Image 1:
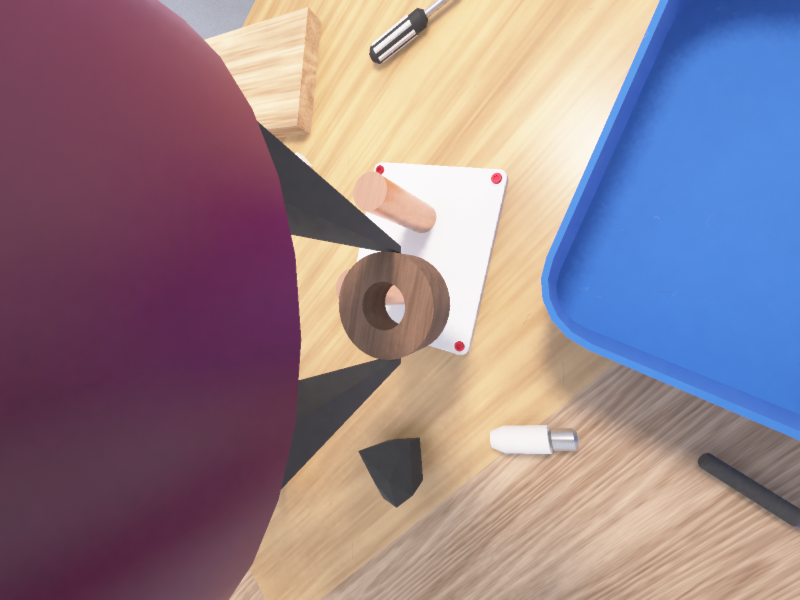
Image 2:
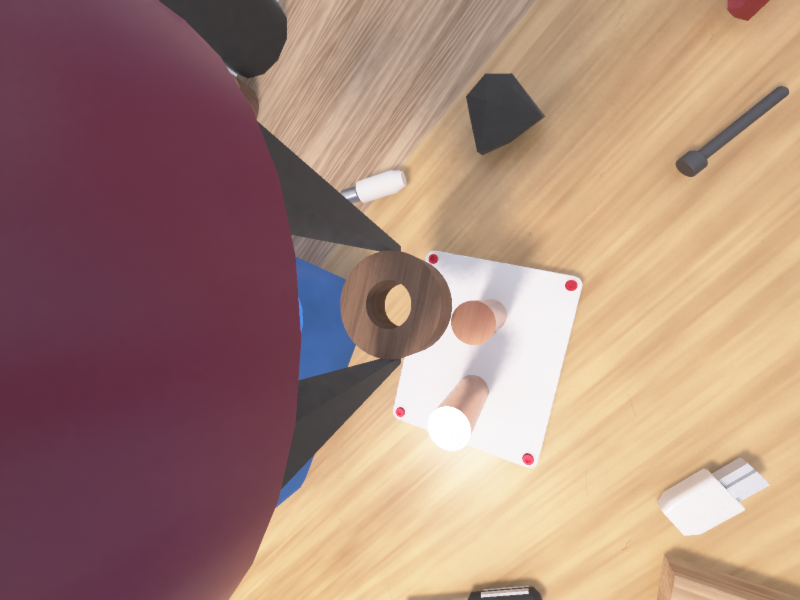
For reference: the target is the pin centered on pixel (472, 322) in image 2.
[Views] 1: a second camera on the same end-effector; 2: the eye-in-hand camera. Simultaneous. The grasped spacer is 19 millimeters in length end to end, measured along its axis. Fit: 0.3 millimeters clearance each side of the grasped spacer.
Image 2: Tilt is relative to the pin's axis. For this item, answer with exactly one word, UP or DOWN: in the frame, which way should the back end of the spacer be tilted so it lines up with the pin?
DOWN
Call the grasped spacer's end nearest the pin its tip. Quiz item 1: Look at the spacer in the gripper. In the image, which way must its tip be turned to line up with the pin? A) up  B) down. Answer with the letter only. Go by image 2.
A
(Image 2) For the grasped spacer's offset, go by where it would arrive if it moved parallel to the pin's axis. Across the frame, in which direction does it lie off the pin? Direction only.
left
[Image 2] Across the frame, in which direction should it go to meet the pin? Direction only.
right
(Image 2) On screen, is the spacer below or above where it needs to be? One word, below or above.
above
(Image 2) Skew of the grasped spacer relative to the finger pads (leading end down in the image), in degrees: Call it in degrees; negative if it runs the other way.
2
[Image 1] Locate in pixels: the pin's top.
(351, 287)
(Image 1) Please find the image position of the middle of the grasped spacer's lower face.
(404, 303)
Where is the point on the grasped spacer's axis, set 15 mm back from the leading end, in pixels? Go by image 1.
(388, 305)
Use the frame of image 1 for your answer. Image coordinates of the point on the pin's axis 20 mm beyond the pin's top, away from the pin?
(325, 286)
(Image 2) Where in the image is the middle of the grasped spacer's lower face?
(404, 305)
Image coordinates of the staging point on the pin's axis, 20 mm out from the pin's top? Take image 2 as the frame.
(464, 326)
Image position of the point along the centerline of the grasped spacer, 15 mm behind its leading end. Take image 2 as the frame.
(391, 304)
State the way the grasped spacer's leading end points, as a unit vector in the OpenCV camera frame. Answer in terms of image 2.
[0.36, 0.04, 0.93]
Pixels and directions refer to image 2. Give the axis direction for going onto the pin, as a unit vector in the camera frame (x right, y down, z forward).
[0.36, 0.00, 0.93]
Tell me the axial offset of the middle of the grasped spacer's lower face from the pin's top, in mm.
2.2 mm
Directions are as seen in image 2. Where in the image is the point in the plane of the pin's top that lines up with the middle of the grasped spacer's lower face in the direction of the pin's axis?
(406, 305)
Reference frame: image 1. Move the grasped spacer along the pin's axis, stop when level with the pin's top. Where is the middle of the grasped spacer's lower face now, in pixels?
(406, 303)
